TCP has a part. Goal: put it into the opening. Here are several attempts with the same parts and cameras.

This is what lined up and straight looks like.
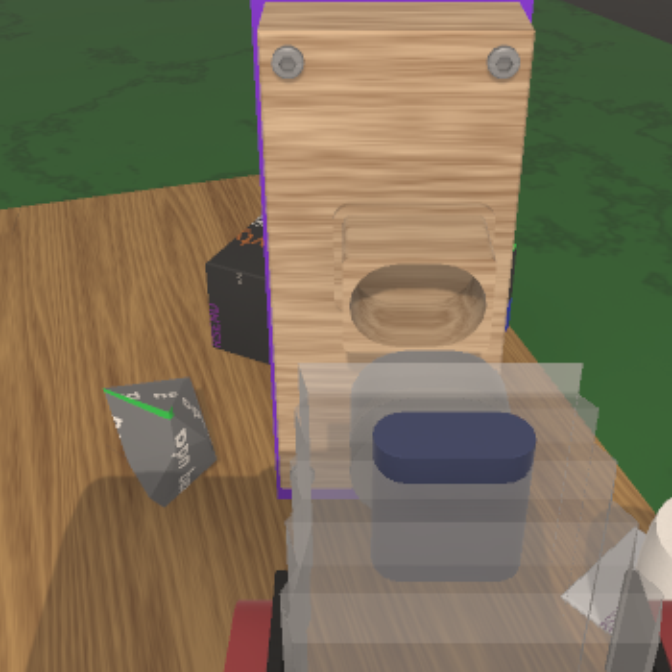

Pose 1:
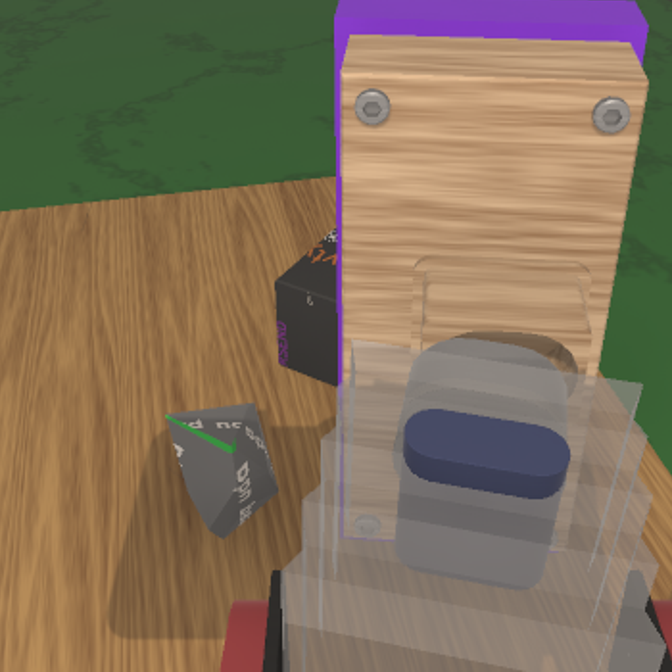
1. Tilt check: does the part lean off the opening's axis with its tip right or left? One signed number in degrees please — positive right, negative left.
7
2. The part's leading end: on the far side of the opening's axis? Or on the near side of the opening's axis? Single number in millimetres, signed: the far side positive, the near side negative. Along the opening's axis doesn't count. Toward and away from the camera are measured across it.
-6
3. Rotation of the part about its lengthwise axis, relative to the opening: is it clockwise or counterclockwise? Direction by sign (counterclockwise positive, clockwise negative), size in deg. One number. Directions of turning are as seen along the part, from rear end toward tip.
-2
